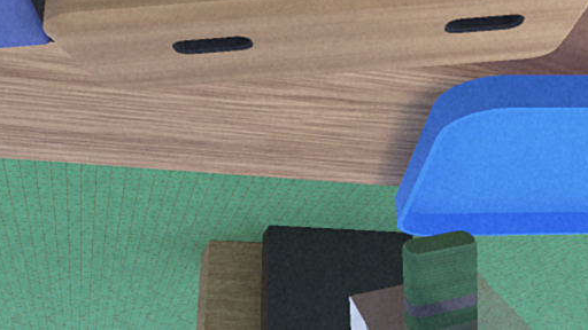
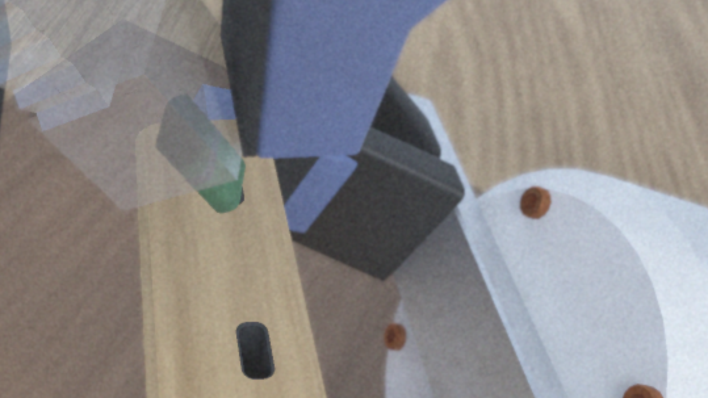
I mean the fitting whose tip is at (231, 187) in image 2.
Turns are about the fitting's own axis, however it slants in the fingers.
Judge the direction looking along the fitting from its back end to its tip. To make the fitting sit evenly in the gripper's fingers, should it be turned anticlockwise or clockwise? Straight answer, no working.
anticlockwise

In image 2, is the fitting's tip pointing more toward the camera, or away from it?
away
